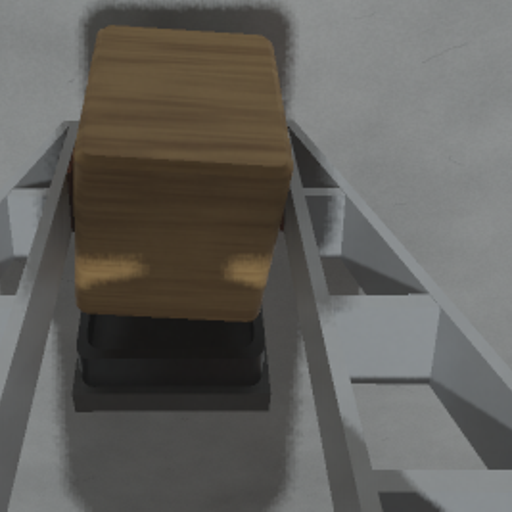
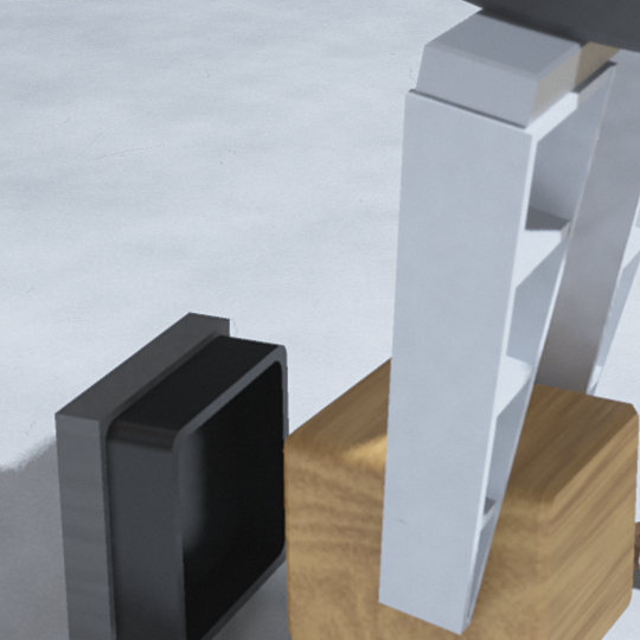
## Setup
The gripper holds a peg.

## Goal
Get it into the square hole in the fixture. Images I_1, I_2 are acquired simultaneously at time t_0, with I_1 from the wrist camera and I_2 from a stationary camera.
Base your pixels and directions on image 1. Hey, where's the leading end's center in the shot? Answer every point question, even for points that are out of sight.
[169, 236]
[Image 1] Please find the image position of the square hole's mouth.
[171, 267]
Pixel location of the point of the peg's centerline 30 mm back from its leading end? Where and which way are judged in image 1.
[181, 127]
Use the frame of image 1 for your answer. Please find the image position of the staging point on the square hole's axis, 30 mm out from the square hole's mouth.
[168, 172]
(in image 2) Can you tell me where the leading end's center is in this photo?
[340, 493]
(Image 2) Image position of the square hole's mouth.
[235, 500]
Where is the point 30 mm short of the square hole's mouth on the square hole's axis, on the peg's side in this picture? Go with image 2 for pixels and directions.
[426, 536]
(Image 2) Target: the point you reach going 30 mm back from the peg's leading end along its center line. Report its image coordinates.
[531, 539]
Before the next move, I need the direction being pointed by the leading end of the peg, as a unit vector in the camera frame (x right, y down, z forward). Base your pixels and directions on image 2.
[-0.90, -0.15, 0.41]
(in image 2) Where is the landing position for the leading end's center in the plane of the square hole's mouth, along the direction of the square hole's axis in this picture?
[234, 473]
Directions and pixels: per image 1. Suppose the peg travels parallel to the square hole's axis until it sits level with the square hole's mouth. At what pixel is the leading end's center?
[171, 287]
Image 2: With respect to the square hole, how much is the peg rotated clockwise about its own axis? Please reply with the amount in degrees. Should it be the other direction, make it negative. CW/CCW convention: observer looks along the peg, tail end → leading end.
0
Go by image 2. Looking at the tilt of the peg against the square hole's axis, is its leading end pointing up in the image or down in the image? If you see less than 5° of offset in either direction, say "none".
none
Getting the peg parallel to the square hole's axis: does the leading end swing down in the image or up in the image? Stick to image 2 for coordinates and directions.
Down
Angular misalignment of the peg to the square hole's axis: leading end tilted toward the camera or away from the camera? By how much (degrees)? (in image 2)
Away, 5°
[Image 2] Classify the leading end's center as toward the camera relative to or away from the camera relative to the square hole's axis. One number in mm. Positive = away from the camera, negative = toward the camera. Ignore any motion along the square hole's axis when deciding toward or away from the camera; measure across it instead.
-2.3
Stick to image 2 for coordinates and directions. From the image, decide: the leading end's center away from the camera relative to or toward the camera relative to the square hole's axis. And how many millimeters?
Toward, 2.3 mm
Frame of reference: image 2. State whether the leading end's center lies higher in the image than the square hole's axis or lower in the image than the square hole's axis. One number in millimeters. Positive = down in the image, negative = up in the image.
-3.7
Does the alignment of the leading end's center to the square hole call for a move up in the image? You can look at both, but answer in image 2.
No
